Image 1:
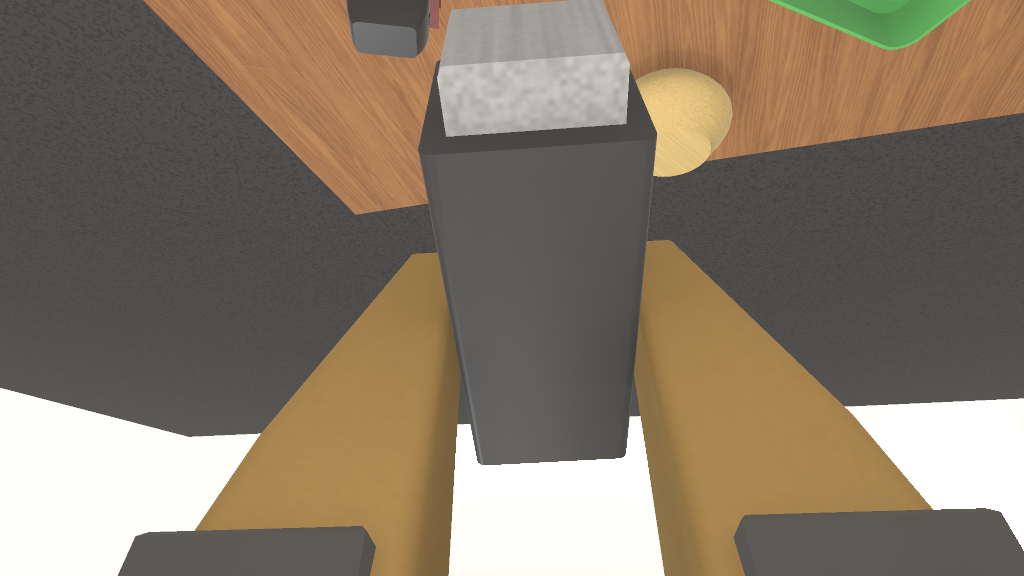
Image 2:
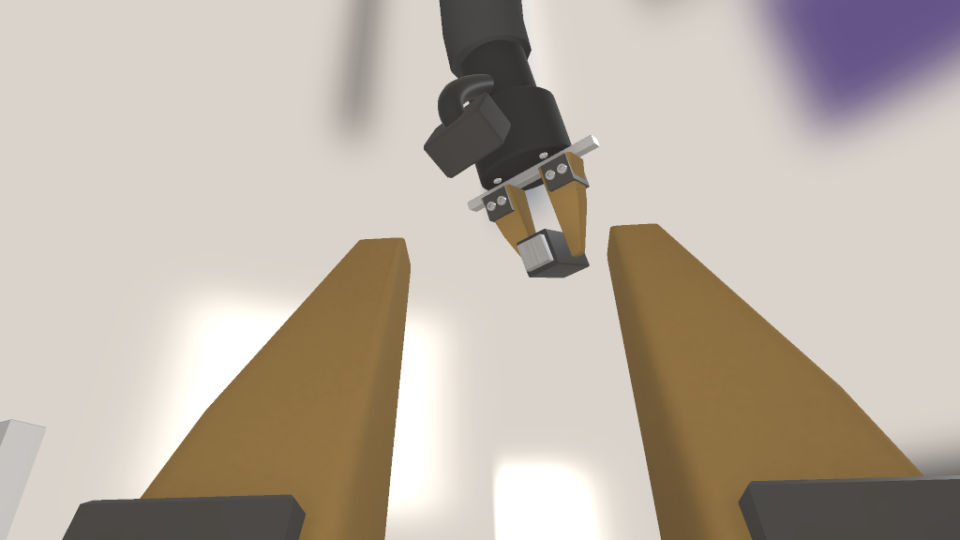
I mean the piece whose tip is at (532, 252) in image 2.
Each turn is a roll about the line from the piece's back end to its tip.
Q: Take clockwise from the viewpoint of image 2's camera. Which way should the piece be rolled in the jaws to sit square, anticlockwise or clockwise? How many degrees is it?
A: 1.4 deg clockwise

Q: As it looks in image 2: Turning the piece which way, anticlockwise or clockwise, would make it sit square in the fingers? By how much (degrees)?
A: 1.4 deg clockwise

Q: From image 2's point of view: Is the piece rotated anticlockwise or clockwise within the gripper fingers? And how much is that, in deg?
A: 1.4 deg anticlockwise

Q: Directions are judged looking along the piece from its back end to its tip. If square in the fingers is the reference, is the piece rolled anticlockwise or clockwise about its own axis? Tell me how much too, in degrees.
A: 1.4 deg clockwise
